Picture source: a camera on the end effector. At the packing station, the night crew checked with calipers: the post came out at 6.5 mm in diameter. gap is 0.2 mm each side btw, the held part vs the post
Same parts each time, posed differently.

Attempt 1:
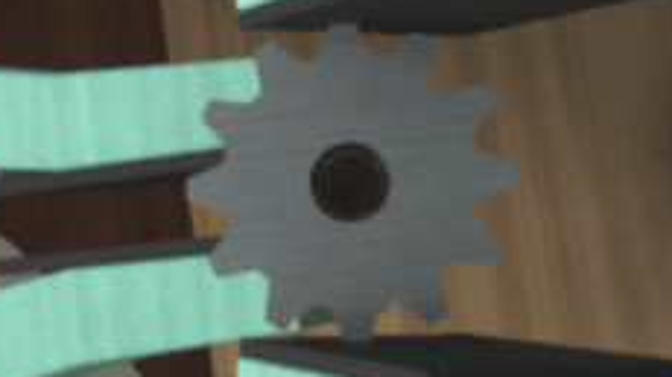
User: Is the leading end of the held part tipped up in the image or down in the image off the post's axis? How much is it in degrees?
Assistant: 0°
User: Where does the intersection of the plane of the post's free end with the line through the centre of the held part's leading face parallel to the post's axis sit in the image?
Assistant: (350, 185)
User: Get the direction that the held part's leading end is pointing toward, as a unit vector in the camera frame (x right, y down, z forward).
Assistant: [0.17, 0.00, 0.99]

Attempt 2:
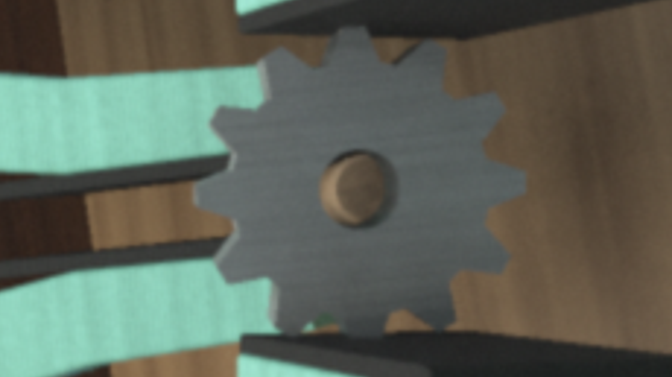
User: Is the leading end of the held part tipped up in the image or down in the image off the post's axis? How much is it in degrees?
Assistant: 2° up
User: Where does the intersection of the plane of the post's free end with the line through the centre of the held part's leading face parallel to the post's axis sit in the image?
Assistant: (340, 188)
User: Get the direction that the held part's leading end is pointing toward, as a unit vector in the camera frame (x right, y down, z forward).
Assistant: [0.06, -0.04, 1.00]

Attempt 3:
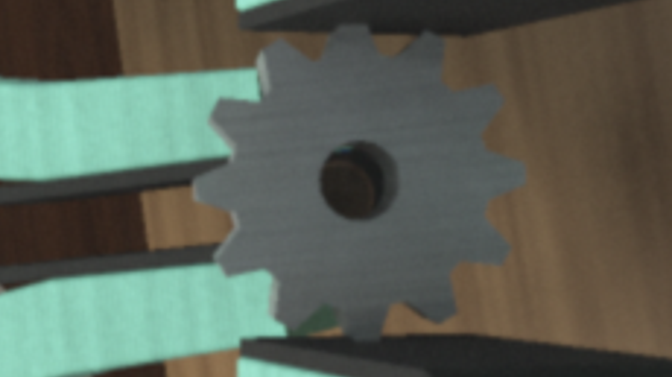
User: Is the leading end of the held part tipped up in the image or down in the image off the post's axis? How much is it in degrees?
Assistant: 0°
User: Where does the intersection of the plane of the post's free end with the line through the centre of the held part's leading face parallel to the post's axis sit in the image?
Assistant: (346, 184)
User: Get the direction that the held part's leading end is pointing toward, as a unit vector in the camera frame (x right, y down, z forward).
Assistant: [0.07, 0.00, 1.00]

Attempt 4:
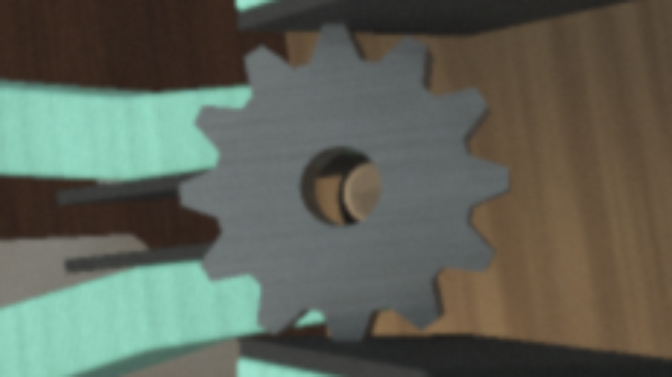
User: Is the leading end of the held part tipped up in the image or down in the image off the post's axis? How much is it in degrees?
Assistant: 0°
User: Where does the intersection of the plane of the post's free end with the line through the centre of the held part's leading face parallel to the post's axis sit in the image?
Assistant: (375, 193)
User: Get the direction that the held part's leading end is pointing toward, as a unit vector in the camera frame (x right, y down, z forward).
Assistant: [0.27, 0.00, 0.96]

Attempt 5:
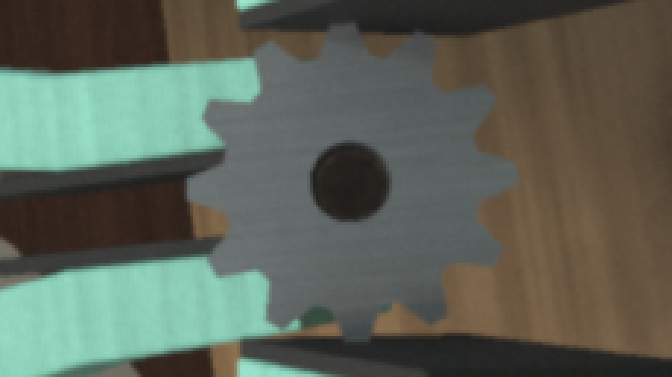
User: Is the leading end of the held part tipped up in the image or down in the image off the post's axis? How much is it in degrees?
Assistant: 0°
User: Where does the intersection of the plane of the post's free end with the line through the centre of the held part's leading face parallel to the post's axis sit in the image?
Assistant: (350, 185)
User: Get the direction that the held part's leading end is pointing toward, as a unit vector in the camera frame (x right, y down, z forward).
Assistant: [0.17, 0.01, 0.99]

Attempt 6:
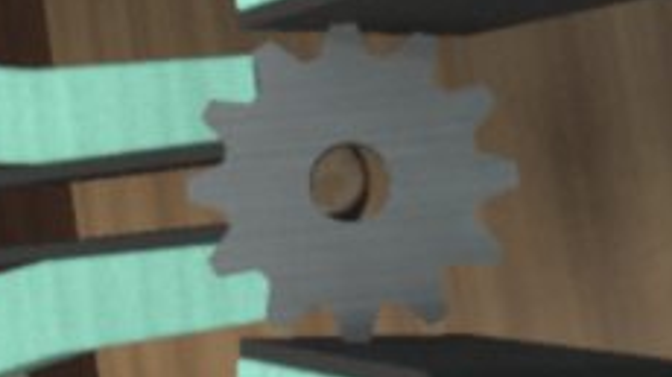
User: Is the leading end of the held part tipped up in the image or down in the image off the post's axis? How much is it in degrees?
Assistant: 0°
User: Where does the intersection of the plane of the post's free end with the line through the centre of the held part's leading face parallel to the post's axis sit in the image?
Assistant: (342, 186)
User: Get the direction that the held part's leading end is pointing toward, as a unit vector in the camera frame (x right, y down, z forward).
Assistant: [0.17, 0.00, 0.99]

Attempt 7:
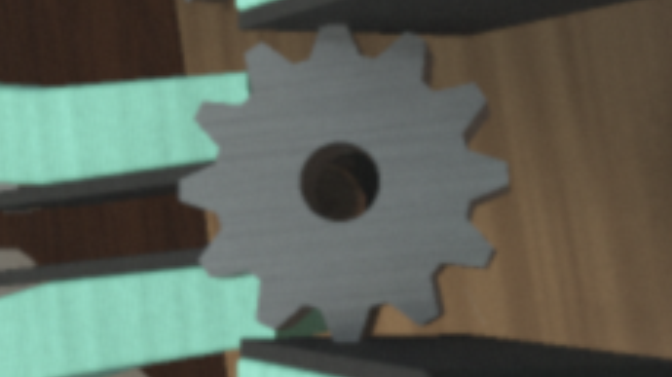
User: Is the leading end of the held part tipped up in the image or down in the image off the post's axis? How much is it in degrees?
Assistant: 2° down
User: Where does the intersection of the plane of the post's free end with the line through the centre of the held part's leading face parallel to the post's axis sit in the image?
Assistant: (353, 190)
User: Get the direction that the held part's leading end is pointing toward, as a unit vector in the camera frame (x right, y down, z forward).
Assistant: [0.27, 0.05, 0.96]

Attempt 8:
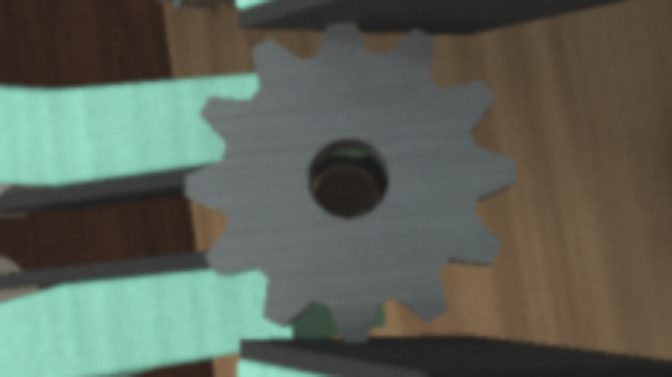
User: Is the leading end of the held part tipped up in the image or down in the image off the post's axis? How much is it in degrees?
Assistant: 2° down
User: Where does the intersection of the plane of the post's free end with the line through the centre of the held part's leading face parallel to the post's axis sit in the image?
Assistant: (350, 187)
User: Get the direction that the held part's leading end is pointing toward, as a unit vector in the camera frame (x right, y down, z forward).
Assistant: [0.19, 0.05, 0.98]
